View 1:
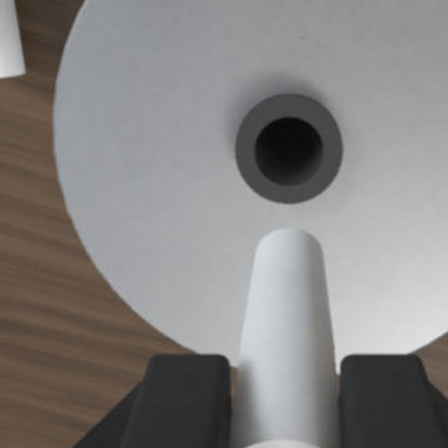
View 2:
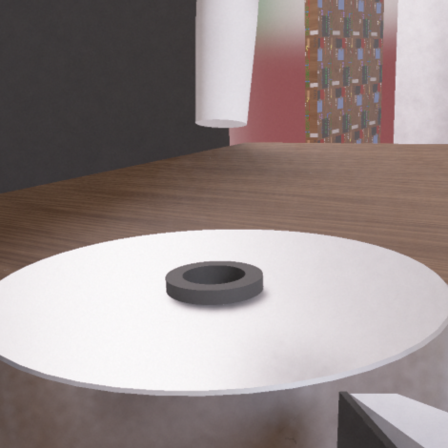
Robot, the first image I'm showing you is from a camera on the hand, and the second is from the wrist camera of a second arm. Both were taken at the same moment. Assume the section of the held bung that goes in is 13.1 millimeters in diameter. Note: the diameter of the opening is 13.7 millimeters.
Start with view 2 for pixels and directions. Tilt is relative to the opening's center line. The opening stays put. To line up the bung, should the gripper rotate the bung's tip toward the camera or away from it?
Rotate the tip 13° away from the camera.

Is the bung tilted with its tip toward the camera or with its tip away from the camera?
It's tilted 13° with its tip toward the camera.

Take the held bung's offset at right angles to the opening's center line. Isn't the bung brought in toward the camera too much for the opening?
No

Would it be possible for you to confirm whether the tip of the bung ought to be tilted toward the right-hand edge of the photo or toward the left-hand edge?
It ought to be tilted toward the right-hand edge.

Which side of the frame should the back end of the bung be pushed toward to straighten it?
Left

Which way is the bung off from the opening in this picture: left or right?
right
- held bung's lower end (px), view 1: (289, 256)
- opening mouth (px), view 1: (288, 152)
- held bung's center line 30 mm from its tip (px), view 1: (286, 393)
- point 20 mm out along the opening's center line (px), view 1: (289, 181)
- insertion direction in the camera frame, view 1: [0.01, -0.46, 0.89]
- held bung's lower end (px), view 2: (221, 123)
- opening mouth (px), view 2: (213, 274)
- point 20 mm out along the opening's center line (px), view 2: (209, 182)
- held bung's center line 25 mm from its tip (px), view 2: (227, 6)
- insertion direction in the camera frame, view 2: [0.07, 0.96, 0.26]
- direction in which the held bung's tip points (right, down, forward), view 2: [-0.05, 1.00, 0.05]
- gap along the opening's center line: 31.4 mm
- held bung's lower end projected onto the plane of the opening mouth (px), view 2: (226, 262)
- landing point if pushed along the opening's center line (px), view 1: (288, 197)
